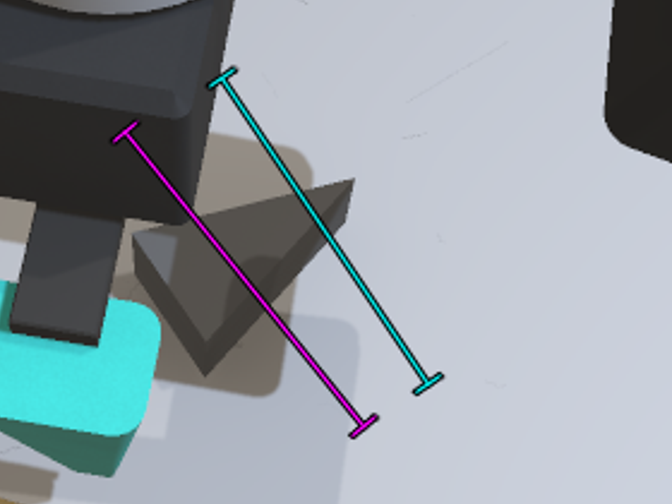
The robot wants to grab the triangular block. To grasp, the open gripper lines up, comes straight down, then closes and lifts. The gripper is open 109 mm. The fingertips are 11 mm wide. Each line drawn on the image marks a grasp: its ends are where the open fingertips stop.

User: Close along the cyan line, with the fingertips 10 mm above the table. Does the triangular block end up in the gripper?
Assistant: Yes
